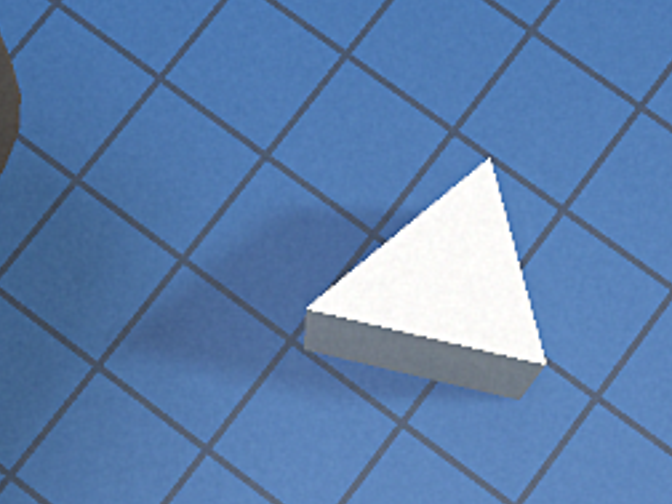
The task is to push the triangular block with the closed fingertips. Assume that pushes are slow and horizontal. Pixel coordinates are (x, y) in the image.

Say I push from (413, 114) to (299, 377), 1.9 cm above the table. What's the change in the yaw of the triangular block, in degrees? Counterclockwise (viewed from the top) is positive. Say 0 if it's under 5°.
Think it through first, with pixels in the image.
In the image, it goes mostly down.
The center of mass is at (438, 299).
The push's line passes left of the center of mass.
Pushing down, left of the center of mass, turns it counterclockwise.
Answer: 19
